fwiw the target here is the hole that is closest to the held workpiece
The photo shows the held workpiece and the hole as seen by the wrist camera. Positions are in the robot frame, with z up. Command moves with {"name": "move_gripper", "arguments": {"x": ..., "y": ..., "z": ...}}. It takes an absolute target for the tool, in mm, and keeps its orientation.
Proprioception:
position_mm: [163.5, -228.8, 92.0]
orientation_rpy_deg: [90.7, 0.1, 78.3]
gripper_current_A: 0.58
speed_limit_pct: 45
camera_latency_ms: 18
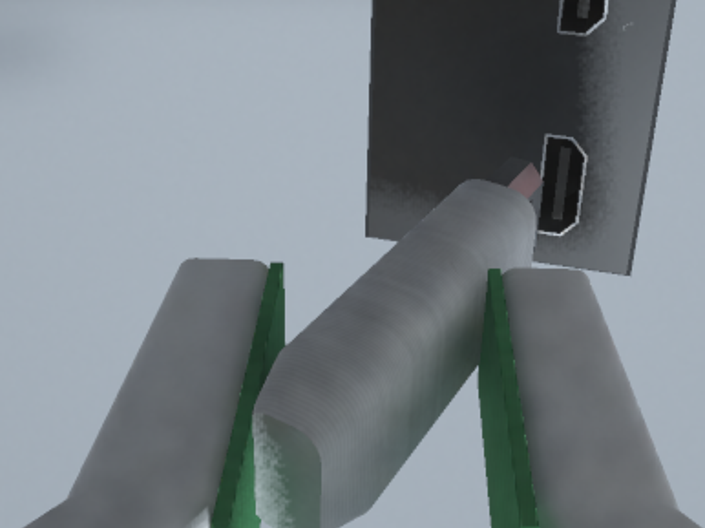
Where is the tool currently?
[163.5, -228.8, 92.0]
